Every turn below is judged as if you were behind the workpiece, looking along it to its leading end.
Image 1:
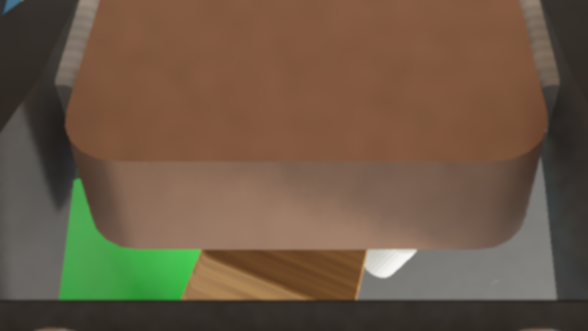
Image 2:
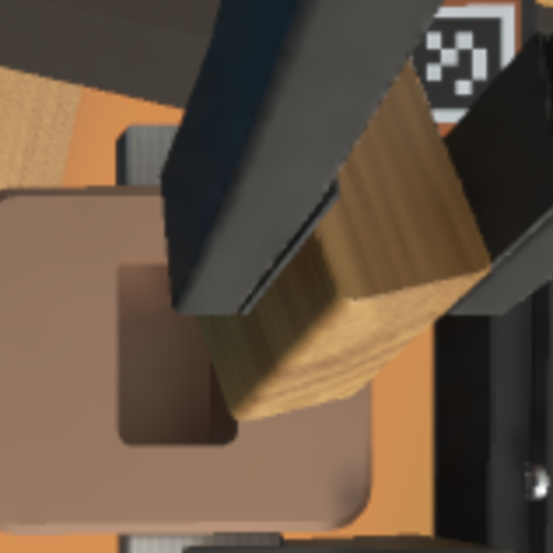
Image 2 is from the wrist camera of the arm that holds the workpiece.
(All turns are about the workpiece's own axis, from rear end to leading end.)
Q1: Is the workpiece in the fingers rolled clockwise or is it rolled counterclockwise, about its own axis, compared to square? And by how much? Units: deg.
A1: counterclockwise, 13°
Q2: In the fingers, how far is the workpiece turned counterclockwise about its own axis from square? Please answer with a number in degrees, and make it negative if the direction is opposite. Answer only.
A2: 13
